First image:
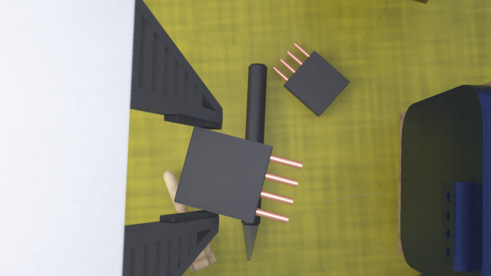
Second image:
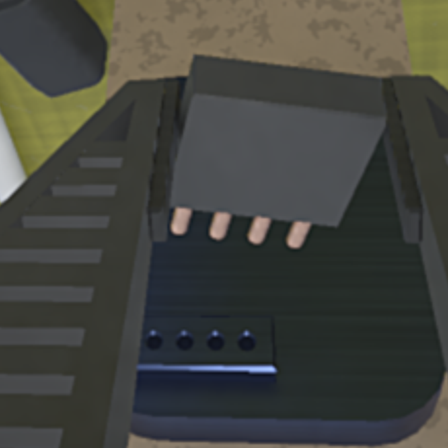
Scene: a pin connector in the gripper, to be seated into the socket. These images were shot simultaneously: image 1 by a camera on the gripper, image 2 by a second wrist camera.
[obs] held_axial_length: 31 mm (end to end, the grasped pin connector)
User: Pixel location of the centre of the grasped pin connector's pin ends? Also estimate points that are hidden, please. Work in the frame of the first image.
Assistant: (294, 192)
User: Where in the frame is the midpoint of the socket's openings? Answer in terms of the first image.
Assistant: (447, 224)
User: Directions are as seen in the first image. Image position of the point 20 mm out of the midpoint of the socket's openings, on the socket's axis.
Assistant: (377, 222)
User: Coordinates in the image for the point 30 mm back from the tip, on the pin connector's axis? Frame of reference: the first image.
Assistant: (189, 165)
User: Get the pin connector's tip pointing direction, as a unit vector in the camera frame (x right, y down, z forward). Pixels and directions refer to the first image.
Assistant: [0.97, 0.25, -0.05]
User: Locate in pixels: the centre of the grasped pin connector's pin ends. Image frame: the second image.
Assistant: (236, 233)
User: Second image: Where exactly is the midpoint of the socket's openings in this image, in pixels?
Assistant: (200, 341)
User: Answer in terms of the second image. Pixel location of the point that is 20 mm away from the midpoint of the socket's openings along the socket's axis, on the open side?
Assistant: (191, 285)
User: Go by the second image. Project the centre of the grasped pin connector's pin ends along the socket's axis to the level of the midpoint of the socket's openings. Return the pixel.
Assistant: (247, 368)
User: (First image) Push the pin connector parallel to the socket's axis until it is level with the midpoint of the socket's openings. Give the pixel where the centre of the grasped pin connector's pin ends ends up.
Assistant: (454, 197)
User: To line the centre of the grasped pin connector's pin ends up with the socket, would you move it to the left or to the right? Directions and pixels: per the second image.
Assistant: Left
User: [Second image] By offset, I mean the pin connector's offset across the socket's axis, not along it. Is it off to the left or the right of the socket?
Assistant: right
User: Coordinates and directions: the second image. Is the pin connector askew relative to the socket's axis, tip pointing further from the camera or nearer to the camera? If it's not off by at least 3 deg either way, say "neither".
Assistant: neither
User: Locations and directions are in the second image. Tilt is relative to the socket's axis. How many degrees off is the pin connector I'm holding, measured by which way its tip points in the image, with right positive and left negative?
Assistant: -13°
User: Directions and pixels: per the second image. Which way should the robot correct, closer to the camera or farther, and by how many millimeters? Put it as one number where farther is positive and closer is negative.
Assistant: +5 mm
